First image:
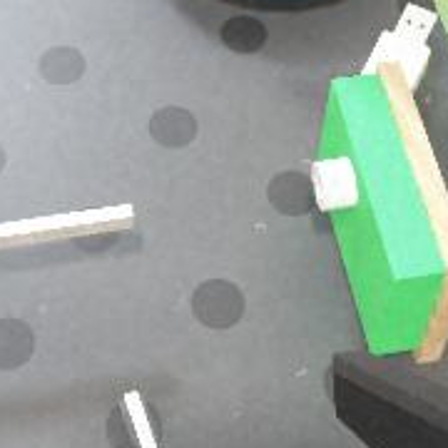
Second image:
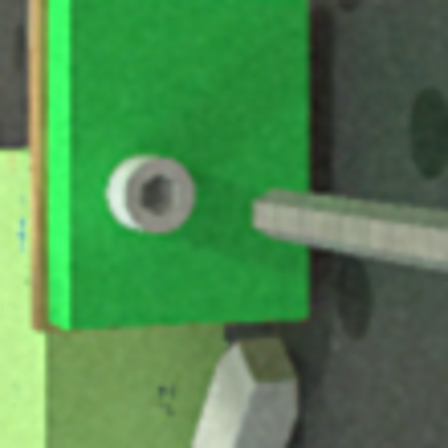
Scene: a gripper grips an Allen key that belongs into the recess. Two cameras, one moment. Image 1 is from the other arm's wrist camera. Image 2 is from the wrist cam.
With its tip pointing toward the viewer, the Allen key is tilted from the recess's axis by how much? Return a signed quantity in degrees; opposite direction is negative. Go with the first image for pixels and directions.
0
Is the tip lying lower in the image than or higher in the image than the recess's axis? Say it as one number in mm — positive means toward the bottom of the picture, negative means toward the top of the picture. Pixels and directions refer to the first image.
0
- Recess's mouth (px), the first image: (318,186)
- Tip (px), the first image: (133,215)
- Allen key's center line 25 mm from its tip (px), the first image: (16,233)
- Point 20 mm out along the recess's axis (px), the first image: (227,200)
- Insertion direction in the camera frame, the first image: [0.99, -0.14, 0.09]
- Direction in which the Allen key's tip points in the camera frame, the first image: [0.99, -0.14, 0.08]
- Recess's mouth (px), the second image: (159,195)
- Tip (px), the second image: (271,213)
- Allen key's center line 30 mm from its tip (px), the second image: (386,231)
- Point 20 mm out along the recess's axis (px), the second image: (209,203)
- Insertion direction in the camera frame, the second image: [-0.37, 0.00, 0.93]
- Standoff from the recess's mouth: 41 mm
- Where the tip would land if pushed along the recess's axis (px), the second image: (159,195)
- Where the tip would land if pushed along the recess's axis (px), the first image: (318,186)
